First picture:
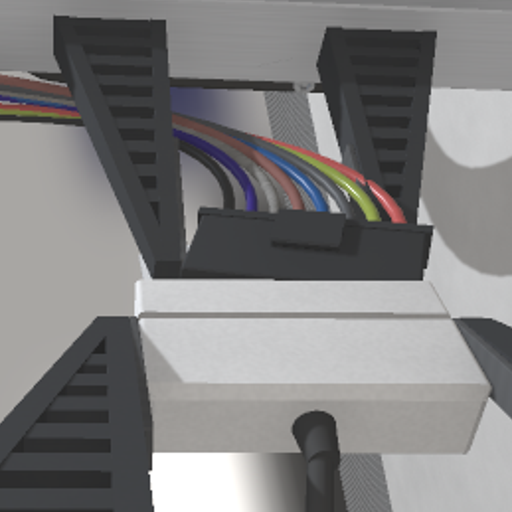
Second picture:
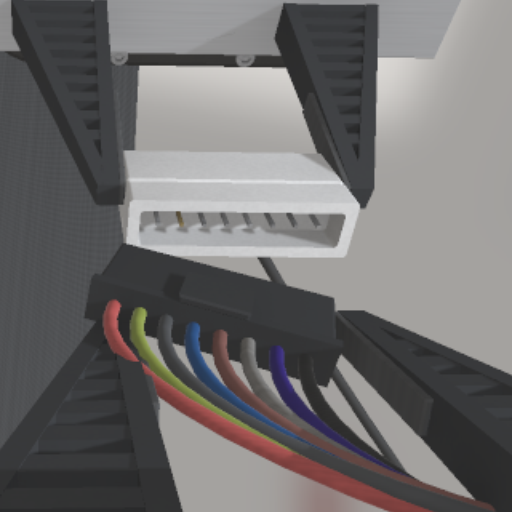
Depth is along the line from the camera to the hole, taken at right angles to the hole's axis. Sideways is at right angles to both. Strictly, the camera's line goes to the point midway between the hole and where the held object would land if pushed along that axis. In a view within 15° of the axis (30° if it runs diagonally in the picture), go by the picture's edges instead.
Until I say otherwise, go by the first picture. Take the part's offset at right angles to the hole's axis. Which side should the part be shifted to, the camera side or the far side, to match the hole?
The camera side, 6.2 mm.
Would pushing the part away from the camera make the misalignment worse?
Yes
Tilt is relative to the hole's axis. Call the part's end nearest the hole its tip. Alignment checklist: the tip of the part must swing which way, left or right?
right
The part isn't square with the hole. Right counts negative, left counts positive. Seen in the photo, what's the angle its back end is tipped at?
-20°
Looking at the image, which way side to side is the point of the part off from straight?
Left
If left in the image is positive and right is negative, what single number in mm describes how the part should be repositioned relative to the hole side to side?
+3.0 mm
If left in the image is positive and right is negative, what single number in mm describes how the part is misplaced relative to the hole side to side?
-3.0 mm
